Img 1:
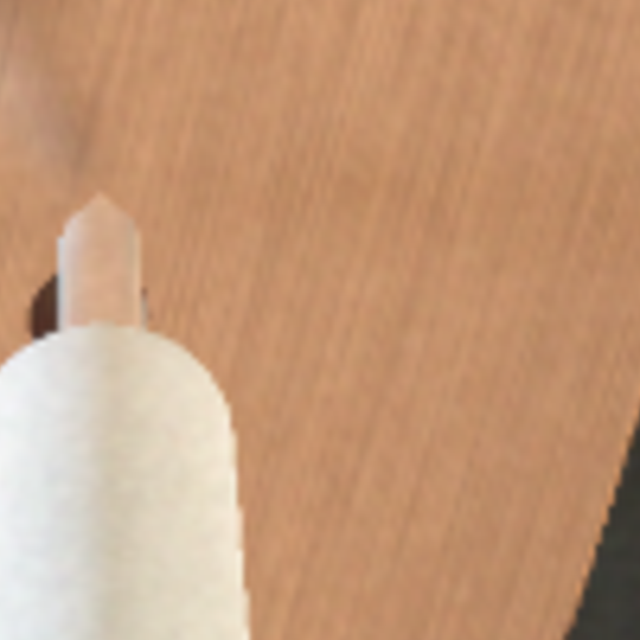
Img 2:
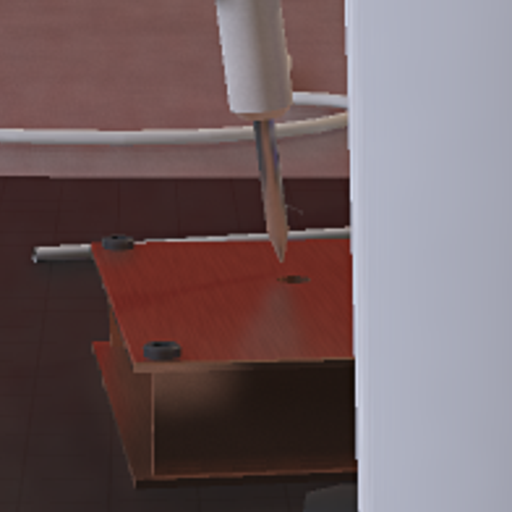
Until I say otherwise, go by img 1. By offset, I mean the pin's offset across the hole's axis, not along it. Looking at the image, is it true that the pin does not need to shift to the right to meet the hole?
Yes
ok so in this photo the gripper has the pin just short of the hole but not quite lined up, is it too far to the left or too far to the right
too far to the right
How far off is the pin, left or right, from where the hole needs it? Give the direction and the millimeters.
2.9 mm right
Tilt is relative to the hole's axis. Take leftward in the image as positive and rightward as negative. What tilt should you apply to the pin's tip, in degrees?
7°
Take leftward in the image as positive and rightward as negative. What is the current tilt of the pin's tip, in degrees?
-7°
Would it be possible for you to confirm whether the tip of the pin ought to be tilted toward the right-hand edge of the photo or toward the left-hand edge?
It ought to be tilted toward the left-hand edge.
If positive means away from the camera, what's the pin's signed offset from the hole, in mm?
-7.4 mm
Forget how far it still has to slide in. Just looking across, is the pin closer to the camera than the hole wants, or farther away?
closer
